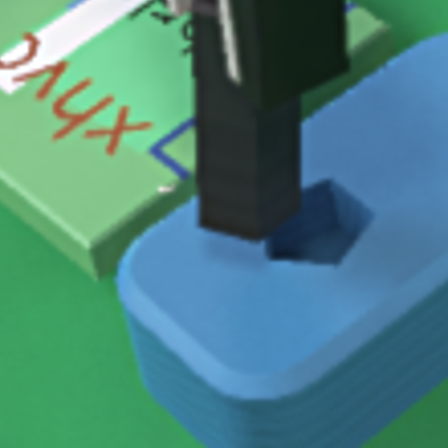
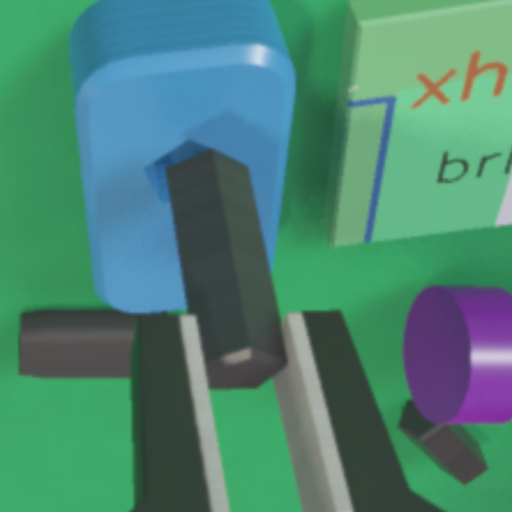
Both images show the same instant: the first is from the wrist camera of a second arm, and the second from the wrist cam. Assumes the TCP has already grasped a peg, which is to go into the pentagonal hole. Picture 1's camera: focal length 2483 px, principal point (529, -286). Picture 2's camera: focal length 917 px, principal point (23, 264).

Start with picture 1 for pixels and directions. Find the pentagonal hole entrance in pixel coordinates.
(314, 223)
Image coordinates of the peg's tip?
(246, 212)
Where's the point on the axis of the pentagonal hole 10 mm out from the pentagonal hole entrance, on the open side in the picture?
(304, 167)
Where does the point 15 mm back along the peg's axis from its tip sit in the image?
(244, 114)
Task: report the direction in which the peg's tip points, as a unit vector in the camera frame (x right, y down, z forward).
[-0.04, 0.86, 0.50]
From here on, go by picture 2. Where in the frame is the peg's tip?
(203, 170)
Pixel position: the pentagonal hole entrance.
(188, 174)
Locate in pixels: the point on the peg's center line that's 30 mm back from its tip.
(236, 352)
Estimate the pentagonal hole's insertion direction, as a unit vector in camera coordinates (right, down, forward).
[-0.03, -0.76, 0.65]
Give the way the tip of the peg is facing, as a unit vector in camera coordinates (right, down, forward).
[-0.04, -0.85, 0.52]
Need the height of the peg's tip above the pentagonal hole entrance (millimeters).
8 mm
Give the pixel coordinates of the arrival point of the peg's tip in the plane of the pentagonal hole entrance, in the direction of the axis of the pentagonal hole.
(195, 134)
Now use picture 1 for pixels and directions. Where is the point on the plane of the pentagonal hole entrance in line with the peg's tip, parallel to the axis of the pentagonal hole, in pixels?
(256, 258)
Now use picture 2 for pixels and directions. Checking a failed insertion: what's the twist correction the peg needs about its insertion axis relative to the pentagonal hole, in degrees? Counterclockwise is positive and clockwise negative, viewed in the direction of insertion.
7.5°
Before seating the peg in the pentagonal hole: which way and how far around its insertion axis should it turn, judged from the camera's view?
counterclockwise 7.5°
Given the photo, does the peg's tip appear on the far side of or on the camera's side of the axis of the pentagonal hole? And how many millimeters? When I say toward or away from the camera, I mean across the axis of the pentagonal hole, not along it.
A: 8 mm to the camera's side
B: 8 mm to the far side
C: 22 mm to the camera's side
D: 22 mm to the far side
A
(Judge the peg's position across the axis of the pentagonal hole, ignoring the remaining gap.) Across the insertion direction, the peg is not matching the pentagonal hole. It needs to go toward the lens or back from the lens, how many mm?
Back from the lens, 8 mm.
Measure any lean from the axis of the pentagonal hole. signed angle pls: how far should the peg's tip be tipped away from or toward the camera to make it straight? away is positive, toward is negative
+9.0°
